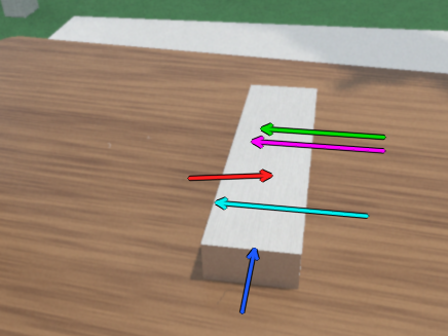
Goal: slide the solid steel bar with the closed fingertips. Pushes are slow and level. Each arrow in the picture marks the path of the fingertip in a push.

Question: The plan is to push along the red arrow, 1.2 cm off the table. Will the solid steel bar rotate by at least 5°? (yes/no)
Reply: yes
